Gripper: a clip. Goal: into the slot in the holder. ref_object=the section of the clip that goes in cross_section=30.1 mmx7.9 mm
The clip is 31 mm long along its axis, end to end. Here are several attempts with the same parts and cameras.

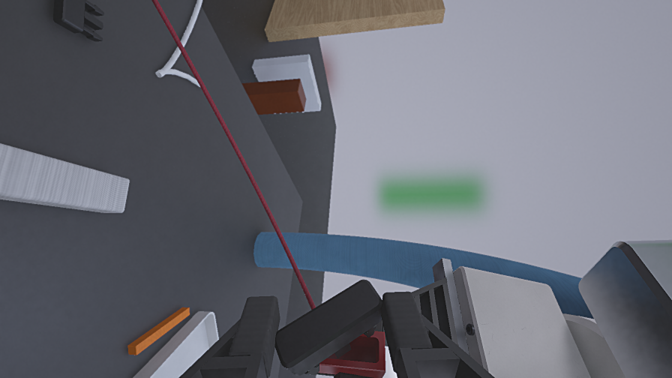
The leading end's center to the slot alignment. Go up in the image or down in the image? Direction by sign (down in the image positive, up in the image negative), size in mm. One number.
0.0
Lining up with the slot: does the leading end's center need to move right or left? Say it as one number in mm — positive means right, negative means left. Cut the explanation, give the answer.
-0.1
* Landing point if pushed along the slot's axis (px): (339, 346)

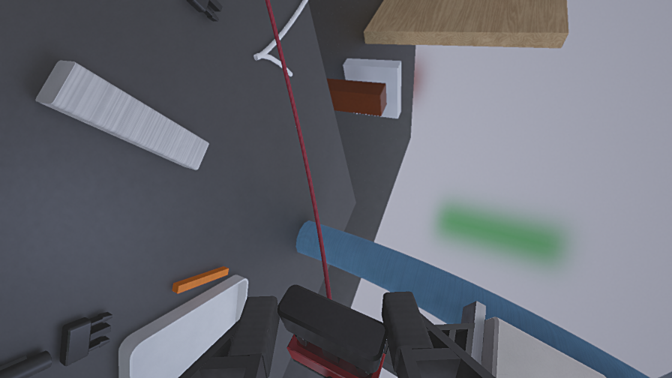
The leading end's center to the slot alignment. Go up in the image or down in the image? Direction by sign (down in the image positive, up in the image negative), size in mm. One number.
0.0
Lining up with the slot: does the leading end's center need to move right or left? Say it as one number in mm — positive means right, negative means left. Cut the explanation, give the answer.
0.0
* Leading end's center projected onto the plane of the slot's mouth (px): (335, 350)

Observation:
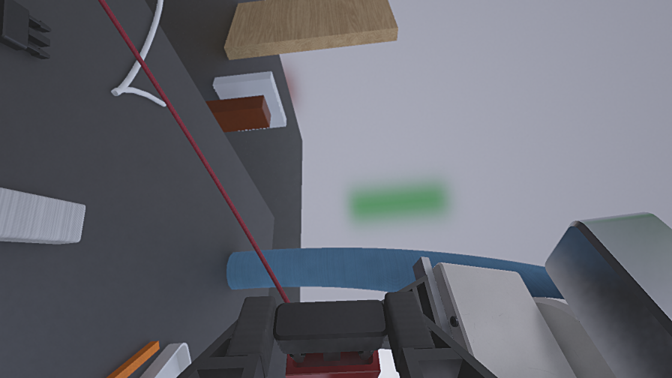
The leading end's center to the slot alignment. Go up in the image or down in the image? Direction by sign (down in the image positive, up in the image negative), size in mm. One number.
0.0
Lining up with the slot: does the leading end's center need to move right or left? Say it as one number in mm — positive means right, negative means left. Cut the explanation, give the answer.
0.4
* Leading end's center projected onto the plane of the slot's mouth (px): (331, 352)
